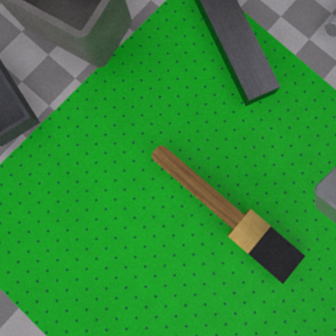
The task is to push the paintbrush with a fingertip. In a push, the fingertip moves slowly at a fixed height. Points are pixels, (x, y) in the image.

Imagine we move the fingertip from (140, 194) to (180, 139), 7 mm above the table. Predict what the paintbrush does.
It slides, and turns clockwise by about 20° (seen from above).
